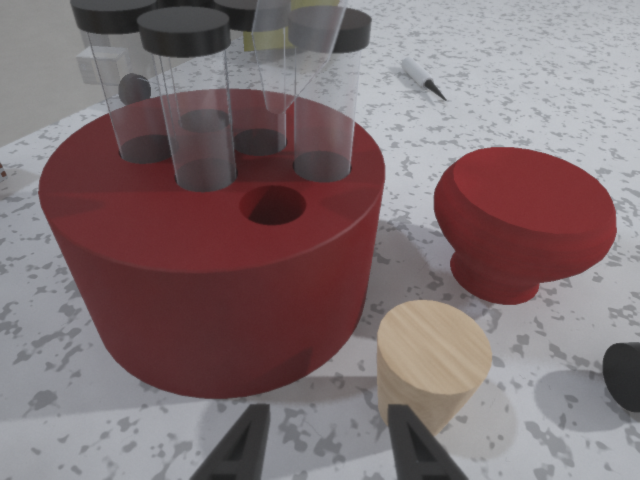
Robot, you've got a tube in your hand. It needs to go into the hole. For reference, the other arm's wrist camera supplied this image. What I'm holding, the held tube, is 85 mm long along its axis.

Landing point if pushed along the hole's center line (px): [277, 201]
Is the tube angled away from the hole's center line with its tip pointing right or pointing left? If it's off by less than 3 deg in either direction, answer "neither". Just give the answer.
Left
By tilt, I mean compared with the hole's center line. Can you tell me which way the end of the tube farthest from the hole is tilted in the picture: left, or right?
Right
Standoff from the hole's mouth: 30.0 mm
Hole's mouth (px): [272, 204]
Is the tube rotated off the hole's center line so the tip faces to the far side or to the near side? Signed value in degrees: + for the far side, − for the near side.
4
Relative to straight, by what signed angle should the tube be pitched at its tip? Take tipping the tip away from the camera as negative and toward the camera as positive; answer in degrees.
+4°
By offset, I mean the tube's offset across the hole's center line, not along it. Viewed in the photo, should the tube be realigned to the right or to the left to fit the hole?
Left
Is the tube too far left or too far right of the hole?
right
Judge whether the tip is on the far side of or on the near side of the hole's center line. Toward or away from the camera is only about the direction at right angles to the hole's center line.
Far side
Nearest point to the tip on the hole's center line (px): [269, 111]
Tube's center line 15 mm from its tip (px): [289, 54]
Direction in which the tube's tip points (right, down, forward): [-0.29, 0.69, 0.66]
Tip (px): [275, 109]
